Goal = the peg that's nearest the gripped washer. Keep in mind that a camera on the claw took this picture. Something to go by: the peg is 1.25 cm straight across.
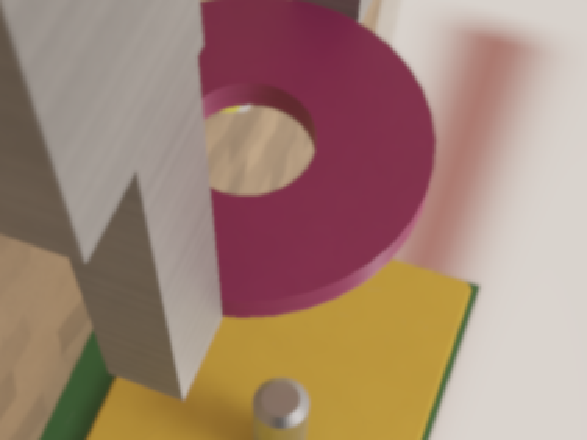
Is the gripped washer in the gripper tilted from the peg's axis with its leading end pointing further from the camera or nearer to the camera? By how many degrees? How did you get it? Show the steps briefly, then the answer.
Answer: If it were straight, the gripped washer would be seen about 37° from end-on
It's seen about 37° from end-on
Its back end leans 37 - 37 = 0°
Answer: 0 degrees

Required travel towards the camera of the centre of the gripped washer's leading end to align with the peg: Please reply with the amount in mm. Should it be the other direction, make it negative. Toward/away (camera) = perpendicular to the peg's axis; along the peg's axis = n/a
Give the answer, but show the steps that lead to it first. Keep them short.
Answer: Leading end at (248, 159), peg at (280, 399)
Gap along the axis ≈ 84.4 mm
Pushed straight on, it lands at (256, 397)
Its miss has a component of 2.2 px further from the camera
Scale that way ≈ 4.18 px/mm
Offset = 2.2 / 4.18 = 0.5 mm
Answer: 0.5

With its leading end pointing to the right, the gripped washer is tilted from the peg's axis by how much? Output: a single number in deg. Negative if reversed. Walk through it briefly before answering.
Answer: Leading end at (248, 159)
10 mm back along its center line: (246, 112)
If it were straight, that would be at (246, 112)
The difference has a component of 0.0 px to the right
At about 7.52 px/mm, that's 0.0 / 7.52 = 0.0 mm
Its back end leans asin(0.0 / 10) = 0° that way
Answer: 0

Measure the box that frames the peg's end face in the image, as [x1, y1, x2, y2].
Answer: [261, 381, 300, 417]

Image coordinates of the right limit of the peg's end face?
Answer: (300, 399)

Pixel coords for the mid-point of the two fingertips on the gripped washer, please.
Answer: (259, 157)

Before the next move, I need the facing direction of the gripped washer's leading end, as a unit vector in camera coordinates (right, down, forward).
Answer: [0.04, 0.38, 0.92]

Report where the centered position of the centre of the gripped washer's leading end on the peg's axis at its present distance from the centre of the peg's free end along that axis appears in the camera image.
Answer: (286, 161)
